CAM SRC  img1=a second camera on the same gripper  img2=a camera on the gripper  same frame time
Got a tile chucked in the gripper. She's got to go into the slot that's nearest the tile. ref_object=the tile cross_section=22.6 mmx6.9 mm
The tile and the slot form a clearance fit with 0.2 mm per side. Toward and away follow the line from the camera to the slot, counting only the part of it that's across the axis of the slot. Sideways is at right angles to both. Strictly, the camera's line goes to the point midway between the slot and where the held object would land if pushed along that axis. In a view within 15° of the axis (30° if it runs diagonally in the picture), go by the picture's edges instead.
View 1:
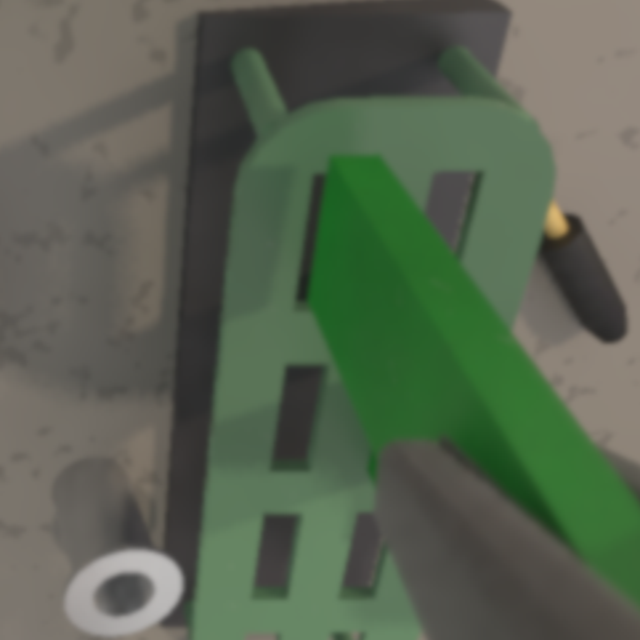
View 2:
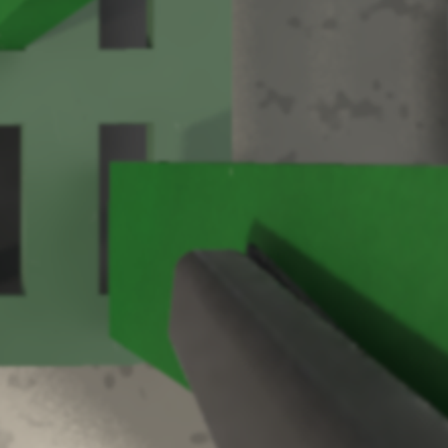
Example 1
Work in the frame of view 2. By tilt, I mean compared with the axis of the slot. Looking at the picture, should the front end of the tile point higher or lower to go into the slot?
lower

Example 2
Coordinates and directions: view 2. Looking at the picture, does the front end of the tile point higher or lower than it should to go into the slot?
higher

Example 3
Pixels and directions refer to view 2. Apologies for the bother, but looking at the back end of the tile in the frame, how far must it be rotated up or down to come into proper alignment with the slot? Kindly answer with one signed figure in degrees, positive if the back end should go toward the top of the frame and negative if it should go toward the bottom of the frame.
+2°

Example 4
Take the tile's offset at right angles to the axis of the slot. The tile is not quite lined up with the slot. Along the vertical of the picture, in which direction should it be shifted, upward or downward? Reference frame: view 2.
Upward

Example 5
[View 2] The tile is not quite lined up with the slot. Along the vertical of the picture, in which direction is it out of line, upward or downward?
Downward
